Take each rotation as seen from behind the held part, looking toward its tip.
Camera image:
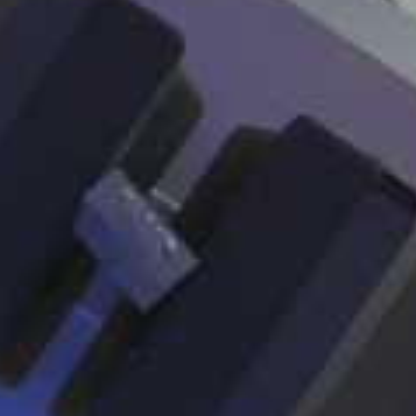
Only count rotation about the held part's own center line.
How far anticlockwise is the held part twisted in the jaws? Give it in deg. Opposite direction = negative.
+16
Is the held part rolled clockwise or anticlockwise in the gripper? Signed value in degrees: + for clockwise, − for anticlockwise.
-16
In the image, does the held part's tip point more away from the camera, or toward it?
Toward
